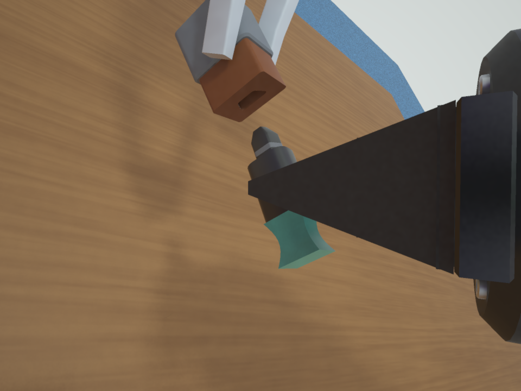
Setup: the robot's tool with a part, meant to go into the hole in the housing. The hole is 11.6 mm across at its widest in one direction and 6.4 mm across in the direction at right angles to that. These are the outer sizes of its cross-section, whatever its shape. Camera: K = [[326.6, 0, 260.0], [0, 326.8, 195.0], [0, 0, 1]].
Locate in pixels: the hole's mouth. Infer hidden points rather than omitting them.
[250, 99]
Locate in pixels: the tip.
[258, 130]
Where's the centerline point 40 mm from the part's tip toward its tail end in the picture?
[298, 234]
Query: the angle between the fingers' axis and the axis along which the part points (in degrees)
62°
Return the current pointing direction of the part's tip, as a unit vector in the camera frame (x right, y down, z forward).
[-0.30, -0.87, 0.40]
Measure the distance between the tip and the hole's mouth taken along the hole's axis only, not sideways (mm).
12 mm
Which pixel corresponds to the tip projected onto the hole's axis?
[263, 127]
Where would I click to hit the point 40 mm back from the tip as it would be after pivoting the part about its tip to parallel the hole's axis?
[308, 234]
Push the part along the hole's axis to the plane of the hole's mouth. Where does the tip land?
[245, 102]
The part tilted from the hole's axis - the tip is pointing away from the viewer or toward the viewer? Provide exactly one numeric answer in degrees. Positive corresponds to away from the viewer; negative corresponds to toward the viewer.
+10
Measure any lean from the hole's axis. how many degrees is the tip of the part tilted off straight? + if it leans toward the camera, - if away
-10°
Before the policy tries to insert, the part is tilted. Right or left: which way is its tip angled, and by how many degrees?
Right, 4 degrees
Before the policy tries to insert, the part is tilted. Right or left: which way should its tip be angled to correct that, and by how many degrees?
Left, 4 degrees
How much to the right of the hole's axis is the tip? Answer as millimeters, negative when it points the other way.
-2
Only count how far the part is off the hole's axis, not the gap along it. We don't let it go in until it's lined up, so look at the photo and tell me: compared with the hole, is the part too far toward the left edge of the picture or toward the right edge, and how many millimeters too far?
Toward the left edge, 2 mm
